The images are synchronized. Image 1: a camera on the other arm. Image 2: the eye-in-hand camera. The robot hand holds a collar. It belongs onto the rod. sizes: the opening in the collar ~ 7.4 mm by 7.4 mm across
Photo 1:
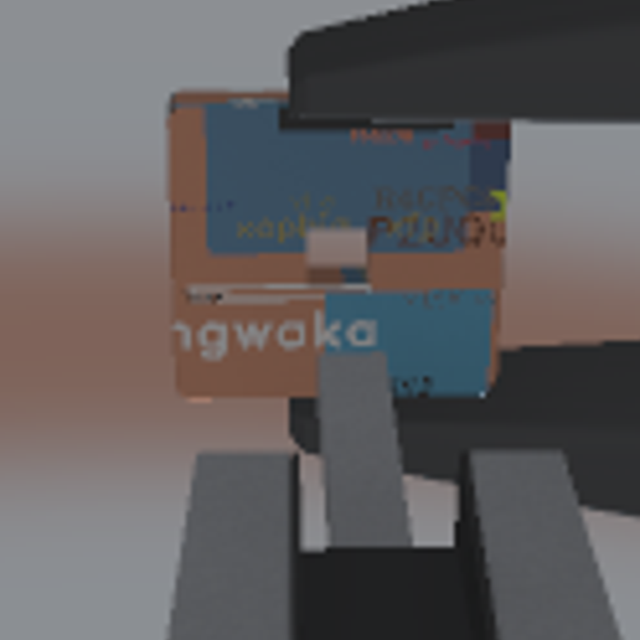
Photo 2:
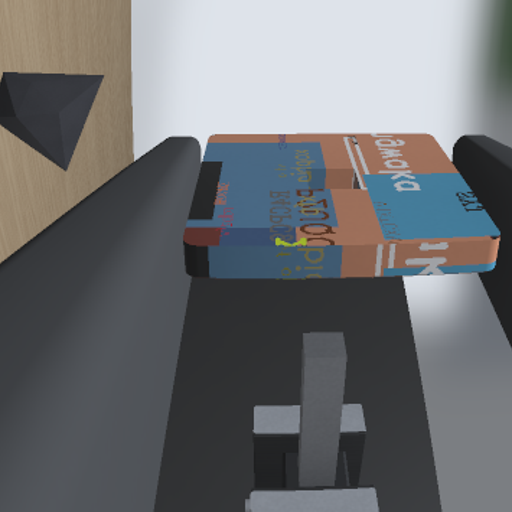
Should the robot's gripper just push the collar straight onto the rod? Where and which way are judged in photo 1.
Yes. It's lined up and straight, so slide it straight on.
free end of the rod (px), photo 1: (351, 380)
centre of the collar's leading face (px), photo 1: (338, 258)
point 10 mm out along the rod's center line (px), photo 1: (345, 329)
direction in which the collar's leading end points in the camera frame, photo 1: [0.03, 0.42, -0.91]
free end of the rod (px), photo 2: (324, 344)
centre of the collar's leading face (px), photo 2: (331, 208)
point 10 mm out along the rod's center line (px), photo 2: (327, 296)
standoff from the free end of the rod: 26.0 mm
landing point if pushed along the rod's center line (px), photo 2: (324, 344)
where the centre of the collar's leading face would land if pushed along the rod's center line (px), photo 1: (351, 380)
